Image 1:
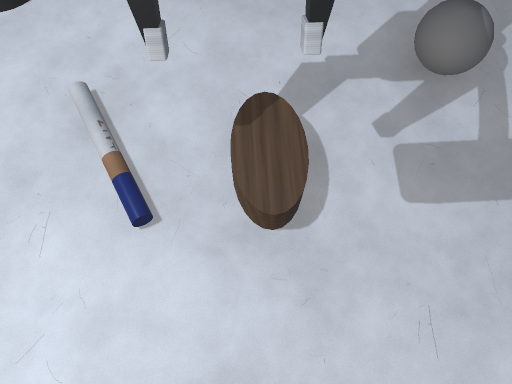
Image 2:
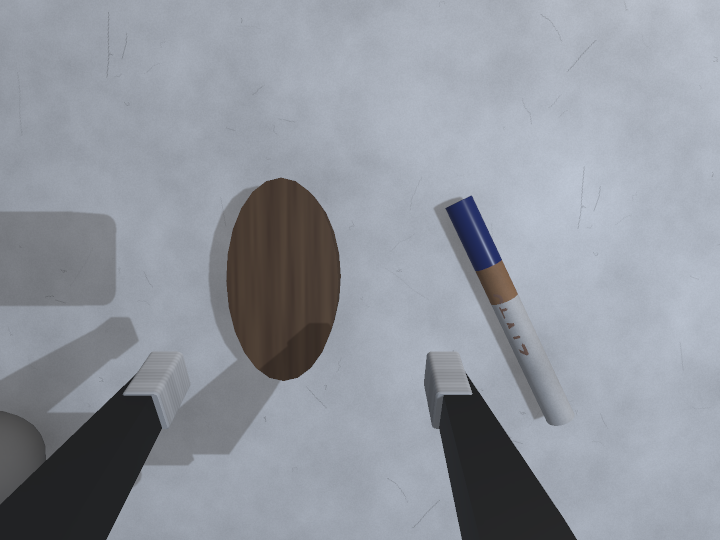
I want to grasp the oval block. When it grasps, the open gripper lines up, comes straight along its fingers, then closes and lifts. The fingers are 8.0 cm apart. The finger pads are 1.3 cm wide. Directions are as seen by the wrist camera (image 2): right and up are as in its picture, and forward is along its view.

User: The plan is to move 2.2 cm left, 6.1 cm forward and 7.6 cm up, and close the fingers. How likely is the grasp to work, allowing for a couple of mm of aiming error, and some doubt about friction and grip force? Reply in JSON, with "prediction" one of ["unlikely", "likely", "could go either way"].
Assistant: {"prediction": "unlikely"}

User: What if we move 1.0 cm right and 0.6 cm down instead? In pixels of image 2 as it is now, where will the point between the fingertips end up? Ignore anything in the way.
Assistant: (336, 388)

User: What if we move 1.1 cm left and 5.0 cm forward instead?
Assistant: (297, 342)

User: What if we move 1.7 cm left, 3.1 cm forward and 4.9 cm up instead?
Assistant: (274, 232)

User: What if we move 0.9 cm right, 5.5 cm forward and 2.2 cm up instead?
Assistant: (341, 293)

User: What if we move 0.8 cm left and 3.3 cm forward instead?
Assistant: (296, 349)

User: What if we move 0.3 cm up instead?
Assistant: (306, 360)

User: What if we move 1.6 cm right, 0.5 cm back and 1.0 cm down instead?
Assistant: (355, 403)

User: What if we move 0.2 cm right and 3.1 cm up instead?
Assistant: (311, 277)
